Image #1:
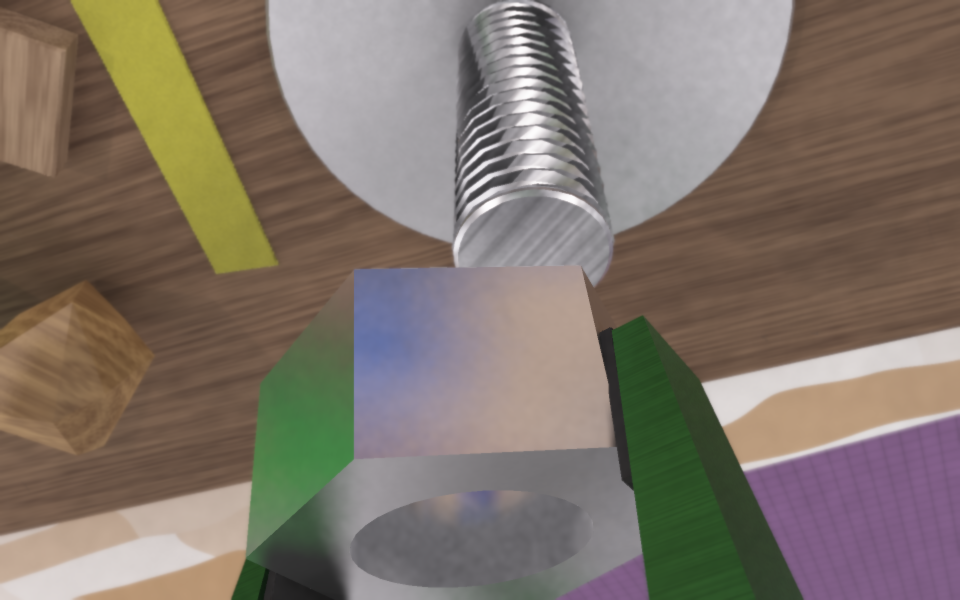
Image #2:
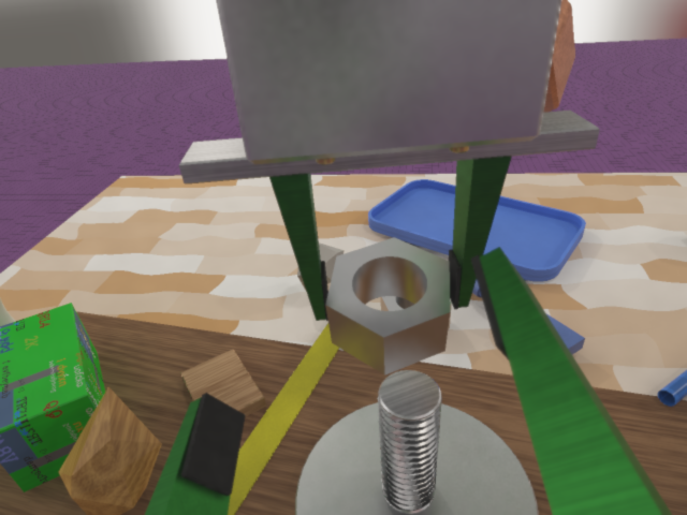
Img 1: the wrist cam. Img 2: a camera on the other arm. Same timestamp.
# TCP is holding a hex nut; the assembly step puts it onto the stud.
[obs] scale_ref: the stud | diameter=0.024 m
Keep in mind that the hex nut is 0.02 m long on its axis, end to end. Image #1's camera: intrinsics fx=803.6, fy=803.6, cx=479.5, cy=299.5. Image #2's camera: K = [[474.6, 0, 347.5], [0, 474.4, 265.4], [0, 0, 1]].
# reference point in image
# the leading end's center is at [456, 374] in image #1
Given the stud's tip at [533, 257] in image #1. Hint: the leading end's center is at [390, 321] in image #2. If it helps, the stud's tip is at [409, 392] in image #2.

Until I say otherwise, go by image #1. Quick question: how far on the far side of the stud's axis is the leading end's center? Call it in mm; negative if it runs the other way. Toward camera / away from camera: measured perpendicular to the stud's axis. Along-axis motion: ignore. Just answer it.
-5.1

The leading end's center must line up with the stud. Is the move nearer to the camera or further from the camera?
further

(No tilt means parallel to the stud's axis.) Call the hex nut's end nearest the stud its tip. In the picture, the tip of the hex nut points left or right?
left

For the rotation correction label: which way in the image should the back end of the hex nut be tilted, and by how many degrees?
Left, 4.8°

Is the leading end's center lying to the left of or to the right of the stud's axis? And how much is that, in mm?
left, 10.3 mm

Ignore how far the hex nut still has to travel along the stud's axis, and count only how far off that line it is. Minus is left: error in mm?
-10.3 mm

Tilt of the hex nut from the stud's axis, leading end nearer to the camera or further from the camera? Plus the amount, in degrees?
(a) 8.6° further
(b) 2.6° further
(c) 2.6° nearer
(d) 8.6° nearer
d

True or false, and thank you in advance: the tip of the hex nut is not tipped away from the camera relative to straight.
True
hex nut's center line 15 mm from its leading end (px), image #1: [468, 494]
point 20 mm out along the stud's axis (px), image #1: [542, 360]
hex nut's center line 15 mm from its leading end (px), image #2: [389, 293]
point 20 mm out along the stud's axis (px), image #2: [410, 353]
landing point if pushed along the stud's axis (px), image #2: [391, 373]
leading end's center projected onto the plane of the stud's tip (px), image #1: [459, 232]
